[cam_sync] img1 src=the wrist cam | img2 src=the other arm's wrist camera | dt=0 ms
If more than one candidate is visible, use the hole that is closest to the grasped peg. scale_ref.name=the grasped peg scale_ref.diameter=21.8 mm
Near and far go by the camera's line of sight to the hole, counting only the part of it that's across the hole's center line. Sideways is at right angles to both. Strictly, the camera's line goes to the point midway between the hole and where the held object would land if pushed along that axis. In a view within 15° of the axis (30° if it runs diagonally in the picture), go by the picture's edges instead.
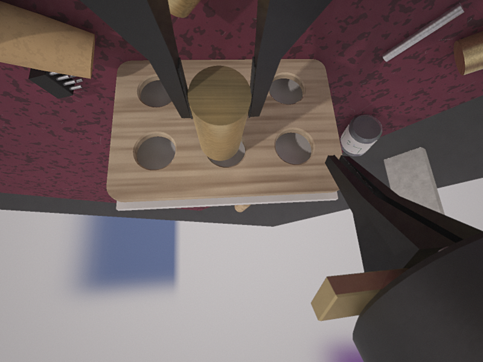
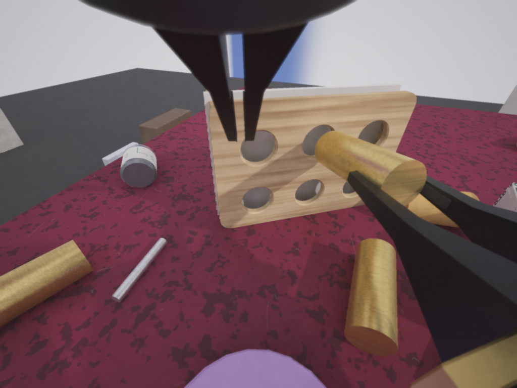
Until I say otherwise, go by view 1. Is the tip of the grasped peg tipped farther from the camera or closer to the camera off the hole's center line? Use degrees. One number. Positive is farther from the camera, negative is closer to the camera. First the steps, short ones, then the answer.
If it were straight, the grasped peg would be seen about 27° from end-on
It's seen about 16° from end-on
Its rear end leans 27 - 16 = 11° closer to the camera, so its tip points farther from the camera
Answer: +11
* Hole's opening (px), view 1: (226, 148)
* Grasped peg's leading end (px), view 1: (220, 141)
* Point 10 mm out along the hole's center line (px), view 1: (226, 140)
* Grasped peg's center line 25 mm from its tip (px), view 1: (220, 125)
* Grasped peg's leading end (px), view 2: (330, 148)
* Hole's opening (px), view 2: (319, 143)
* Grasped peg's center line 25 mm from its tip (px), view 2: (356, 161)
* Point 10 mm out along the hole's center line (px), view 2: (327, 150)
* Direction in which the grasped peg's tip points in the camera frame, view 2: [-0.25, -0.44, 0.86]
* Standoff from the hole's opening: 8.8 mm
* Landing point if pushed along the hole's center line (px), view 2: (324, 142)
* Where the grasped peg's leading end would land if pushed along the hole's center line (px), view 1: (220, 148)
